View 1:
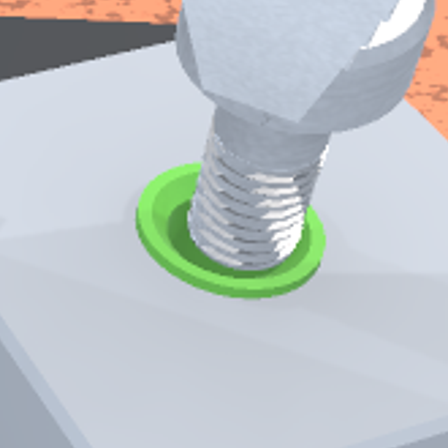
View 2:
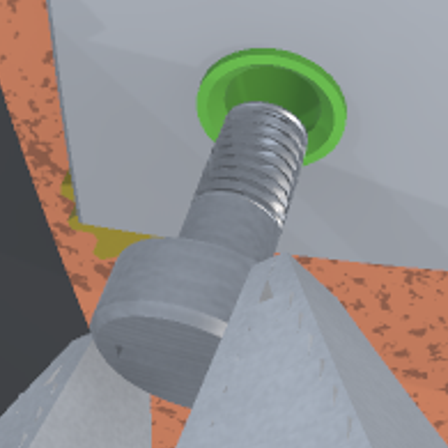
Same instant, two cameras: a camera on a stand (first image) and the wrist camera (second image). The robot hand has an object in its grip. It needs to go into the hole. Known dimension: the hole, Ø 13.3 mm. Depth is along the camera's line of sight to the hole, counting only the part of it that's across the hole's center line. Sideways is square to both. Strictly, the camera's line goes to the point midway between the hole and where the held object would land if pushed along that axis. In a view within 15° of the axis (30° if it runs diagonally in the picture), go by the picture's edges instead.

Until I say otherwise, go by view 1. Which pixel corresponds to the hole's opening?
(231, 223)

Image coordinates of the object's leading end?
(241, 231)

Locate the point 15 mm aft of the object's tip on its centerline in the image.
(267, 138)

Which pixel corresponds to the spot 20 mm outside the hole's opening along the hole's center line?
(274, 83)

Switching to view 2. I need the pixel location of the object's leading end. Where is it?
(266, 130)

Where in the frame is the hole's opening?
(270, 114)

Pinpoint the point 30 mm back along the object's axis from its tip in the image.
(203, 313)

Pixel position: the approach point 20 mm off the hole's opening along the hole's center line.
(246, 224)

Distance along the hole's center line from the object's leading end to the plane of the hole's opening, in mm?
0.8 mm

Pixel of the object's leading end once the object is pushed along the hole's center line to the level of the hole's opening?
(267, 126)

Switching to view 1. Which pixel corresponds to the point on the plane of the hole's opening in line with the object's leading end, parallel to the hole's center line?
(239, 236)

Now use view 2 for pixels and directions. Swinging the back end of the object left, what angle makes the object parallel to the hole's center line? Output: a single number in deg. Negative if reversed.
-5

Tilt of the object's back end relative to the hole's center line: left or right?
left

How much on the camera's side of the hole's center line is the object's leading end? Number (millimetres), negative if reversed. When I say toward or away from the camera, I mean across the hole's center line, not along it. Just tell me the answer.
-2.2

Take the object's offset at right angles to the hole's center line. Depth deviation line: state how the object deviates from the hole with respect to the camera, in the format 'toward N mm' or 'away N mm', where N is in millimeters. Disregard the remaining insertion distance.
away 2.2 mm

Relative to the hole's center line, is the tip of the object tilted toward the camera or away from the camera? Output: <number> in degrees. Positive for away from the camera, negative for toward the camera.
-5

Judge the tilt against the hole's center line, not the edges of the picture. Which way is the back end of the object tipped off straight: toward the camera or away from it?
The back end is tipped away from the camera.
